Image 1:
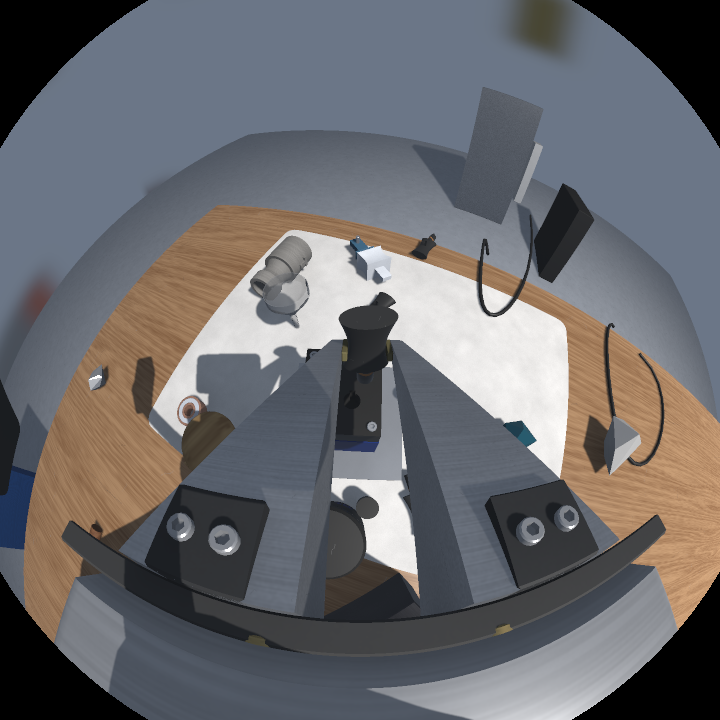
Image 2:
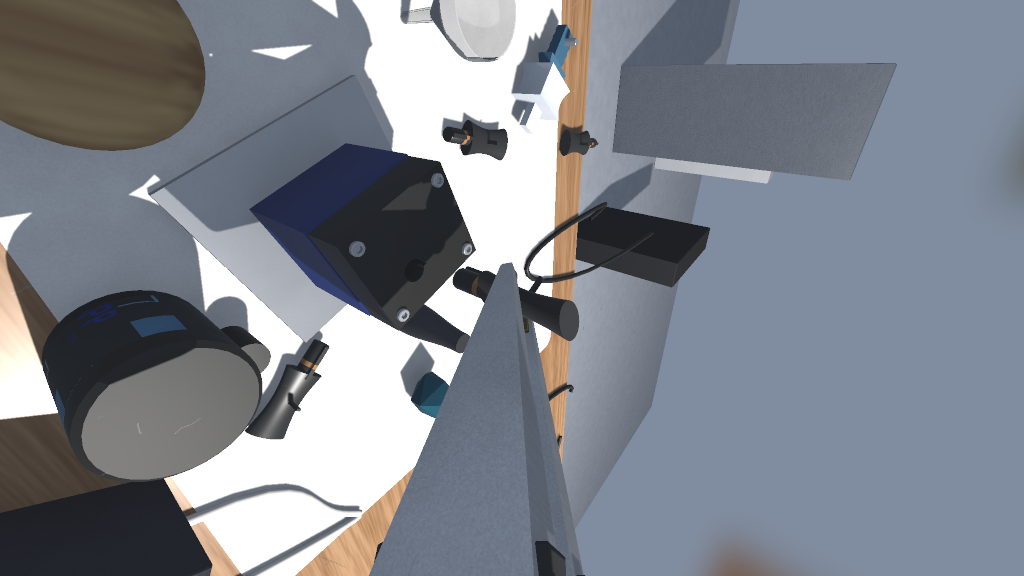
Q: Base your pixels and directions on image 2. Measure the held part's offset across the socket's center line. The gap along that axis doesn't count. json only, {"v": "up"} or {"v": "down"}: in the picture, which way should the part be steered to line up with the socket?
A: {"v": "down"}
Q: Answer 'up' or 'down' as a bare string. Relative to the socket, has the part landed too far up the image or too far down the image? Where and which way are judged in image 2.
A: up
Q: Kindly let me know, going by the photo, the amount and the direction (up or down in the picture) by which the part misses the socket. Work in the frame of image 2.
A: Up, 4.4 mm
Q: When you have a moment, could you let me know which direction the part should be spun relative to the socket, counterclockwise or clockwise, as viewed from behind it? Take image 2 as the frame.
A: Clockwise
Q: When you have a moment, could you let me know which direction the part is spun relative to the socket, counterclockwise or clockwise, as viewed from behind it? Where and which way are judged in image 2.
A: Counterclockwise
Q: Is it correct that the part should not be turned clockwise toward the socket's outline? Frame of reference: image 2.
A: No
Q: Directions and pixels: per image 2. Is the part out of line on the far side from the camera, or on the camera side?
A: On the far side from the camera, 10.9 mm.
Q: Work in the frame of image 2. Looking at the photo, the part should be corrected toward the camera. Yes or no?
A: Yes
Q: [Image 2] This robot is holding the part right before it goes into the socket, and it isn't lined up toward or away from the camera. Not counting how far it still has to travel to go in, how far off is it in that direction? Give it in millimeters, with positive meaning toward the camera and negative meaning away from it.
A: -10.9 mm
